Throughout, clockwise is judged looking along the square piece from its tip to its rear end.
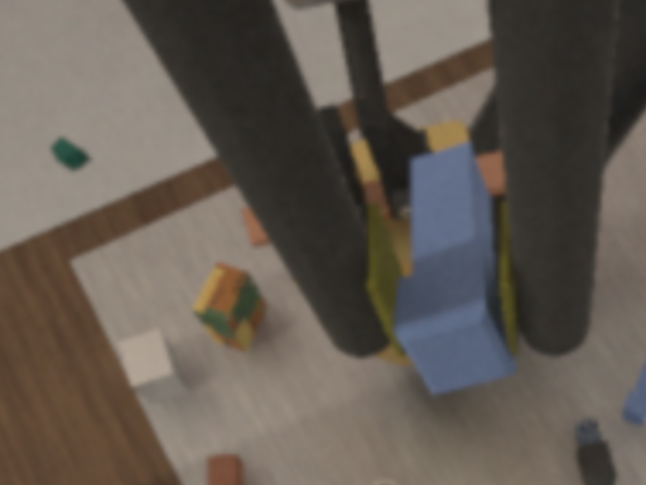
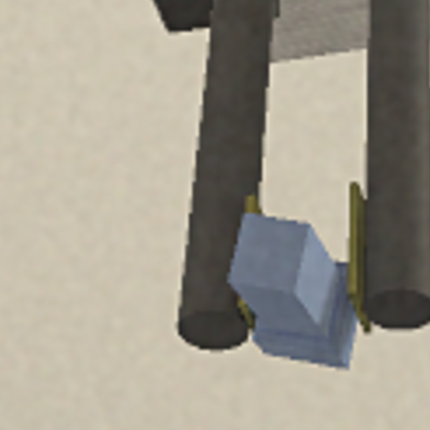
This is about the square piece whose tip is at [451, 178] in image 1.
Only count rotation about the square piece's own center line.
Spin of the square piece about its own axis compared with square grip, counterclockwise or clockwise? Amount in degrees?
clockwise, 15 deg
